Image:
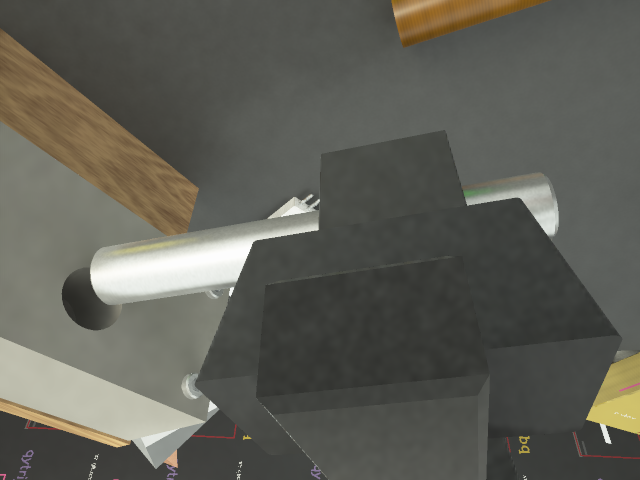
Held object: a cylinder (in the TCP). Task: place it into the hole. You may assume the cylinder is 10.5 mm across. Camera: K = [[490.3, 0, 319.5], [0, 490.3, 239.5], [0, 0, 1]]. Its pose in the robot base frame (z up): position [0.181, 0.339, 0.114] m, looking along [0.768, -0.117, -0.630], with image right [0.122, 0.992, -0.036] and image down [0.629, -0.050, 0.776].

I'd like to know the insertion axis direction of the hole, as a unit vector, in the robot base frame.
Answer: [0.48, -0.88, 0.00]

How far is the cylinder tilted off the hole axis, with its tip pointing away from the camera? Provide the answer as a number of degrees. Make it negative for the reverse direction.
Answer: -15

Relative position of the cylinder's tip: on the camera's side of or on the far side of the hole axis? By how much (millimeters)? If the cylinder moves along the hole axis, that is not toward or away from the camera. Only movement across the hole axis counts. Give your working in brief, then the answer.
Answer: Tip at (106, 276), hole at (93, 298)
Gap along the axis ≈ 4.0 mm
Pushed straight in, it lands at (93, 283)
Its miss has a component of 7.4 px away from the camera
Scale that way ≈ 4.83 px/mm
Offset = 7.4 / 4.83 = 1.5 mm
Answer: far side, 1.5 mm

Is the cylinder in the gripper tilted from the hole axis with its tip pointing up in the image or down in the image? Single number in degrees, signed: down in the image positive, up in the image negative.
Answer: -16

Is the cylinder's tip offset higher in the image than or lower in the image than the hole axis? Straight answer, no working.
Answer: higher

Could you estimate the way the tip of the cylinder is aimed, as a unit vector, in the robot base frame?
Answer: [0.12, -0.99, 0.04]

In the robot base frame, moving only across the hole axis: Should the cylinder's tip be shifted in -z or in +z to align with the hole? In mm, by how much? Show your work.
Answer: Move down in the image ≈ 2.4 mm, along [0.70, 0.38, 0.60]
Move away from the camera ≈ -1.5 mm, along [0.53, 0.29, -0.80]
z: 2.4 × 0.6 + -1.5 × -0.8 = 2.6 mm
Answer: +z, 2.6 mm

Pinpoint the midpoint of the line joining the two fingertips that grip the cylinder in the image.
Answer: (393, 203)

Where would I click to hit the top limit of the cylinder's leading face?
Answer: (100, 251)

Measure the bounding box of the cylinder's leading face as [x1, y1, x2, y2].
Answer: [89, 251, 122, 301]

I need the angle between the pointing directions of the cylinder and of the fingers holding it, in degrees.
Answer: 90°

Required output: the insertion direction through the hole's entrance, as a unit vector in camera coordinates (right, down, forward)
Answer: [-0.81, 0.34, 0.47]
